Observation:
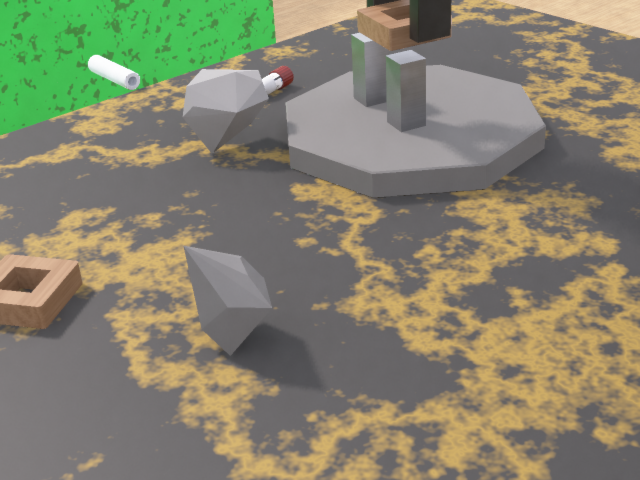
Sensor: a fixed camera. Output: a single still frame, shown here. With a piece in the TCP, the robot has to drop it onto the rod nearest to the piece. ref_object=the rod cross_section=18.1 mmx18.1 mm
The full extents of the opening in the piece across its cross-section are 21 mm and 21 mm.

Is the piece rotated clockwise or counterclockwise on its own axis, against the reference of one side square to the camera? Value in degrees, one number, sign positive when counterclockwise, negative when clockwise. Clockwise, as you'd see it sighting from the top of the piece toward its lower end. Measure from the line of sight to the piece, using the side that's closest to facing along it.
30
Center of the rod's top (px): (405, 57)
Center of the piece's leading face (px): (404, 34)
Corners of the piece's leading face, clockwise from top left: (356, 31), (416, 18), (452, 37), (390, 51)
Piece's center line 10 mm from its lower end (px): (403, 18)
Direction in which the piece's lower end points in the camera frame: [0.06, 0.86, 0.52]

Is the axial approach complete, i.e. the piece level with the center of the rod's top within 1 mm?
No
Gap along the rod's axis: 1.46 cm
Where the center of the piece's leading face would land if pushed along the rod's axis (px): (404, 57)
